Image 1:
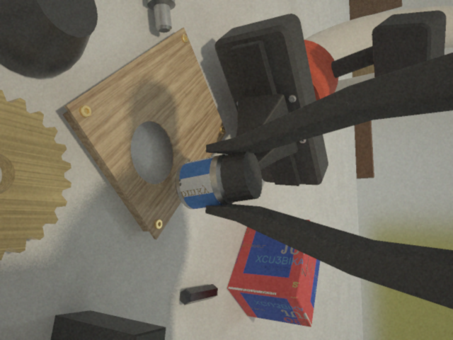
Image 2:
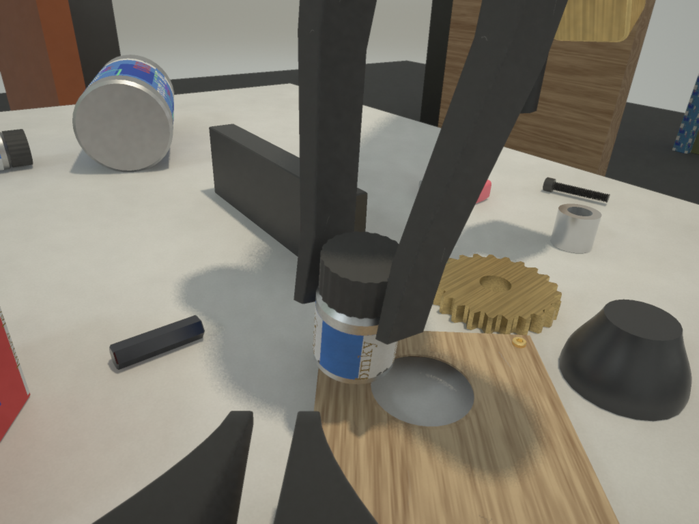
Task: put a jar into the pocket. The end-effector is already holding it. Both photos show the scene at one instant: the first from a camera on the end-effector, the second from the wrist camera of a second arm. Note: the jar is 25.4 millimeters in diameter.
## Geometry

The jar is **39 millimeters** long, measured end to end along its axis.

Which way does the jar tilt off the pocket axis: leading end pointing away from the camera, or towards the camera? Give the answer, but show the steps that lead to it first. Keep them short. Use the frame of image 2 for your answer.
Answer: If it were straight, the jar would be seen about 51° from end-on
It's seen about 44° from end-on
Its tail end leans 51 - 44 = 7° towards the camera, so its leading end points away from the camera
Answer: Away
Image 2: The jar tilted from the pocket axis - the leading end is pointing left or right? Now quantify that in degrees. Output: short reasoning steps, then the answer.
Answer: Leading end at (353, 357)
30 mm back along its center line: (362, 281)
If it were straight, that would be at (357, 273)
The difference has a component of 6.1 px right
At about 3.55 px/mm, that's 6.1 / 3.55 = 1.7 mm
Its tail end leans asin(1.7 / 30) = 3° that way, so its leading end points left
Answer: Left, 3 degrees
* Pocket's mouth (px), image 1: (155, 152)
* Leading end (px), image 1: (186, 186)
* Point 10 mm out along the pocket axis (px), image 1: (170, 150)
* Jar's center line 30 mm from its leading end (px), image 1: (237, 177)
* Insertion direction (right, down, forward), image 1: [-0.87, 0.06, 0.48]
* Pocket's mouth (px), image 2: (422, 385)
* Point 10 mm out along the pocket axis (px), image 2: (425, 360)
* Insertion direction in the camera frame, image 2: [-0.04, 0.88, 0.48]
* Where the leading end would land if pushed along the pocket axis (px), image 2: (352, 379)
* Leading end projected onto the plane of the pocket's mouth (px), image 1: (173, 187)
